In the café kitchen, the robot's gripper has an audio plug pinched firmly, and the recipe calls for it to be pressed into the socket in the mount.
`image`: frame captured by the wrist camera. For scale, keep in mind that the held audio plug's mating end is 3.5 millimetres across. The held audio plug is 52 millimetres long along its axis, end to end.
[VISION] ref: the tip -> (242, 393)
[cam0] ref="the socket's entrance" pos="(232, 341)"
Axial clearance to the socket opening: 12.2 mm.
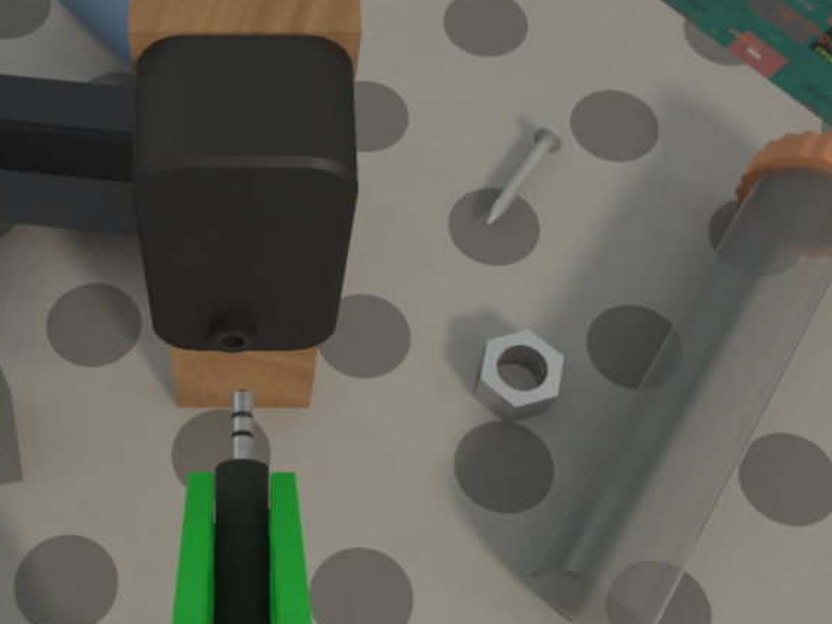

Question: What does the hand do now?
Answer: Move the audio plug 1.7 mm left and 4.6 mm farther from the camera. Then slide it straight in.

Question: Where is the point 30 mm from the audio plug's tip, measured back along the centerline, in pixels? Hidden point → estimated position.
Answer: (241, 562)

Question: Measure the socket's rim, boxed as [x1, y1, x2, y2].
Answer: [221, 336, 244, 347]

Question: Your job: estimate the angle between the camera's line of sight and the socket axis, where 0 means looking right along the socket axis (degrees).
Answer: 61°

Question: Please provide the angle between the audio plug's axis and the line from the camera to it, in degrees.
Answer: 63°

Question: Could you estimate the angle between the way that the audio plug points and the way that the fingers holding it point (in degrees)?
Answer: 43°

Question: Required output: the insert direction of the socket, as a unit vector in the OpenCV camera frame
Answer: [0.00, -0.94, 0.35]

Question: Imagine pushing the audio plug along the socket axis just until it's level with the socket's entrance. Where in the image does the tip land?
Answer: (242, 329)

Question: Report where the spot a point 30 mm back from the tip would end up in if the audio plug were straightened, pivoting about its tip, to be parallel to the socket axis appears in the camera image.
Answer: (242, 563)

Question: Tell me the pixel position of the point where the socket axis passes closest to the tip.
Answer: (232, 404)
